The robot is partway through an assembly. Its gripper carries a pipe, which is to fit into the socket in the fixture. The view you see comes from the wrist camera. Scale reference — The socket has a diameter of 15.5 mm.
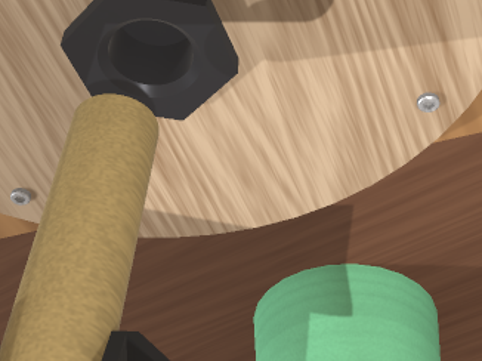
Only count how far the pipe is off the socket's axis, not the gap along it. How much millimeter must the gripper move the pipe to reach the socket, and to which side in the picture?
3.7 mm to the right

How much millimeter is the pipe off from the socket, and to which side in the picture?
3.7 mm to the left

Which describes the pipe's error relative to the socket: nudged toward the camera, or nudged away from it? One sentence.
It's nudged away from the camera.

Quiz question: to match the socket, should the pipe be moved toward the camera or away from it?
Toward it

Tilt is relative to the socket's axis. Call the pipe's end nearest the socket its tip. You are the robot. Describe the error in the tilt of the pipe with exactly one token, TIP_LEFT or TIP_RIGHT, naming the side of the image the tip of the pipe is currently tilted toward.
TIP_RIGHT

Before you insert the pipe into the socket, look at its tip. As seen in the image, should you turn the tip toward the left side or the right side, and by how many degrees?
The left side, 2 degrees

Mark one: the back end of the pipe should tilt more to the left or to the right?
right
